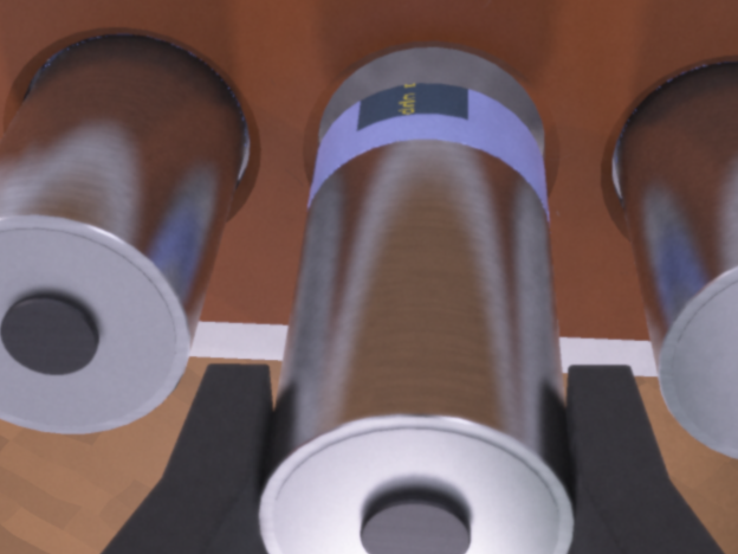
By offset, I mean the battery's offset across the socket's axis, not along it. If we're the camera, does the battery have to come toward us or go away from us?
away from us

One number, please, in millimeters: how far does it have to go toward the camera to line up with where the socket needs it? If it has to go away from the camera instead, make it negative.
-1 mm

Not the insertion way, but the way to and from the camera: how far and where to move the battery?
1 mm farther from the camera

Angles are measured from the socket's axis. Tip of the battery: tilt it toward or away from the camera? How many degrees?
Away, 4°

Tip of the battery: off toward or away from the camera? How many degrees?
Toward, 4°
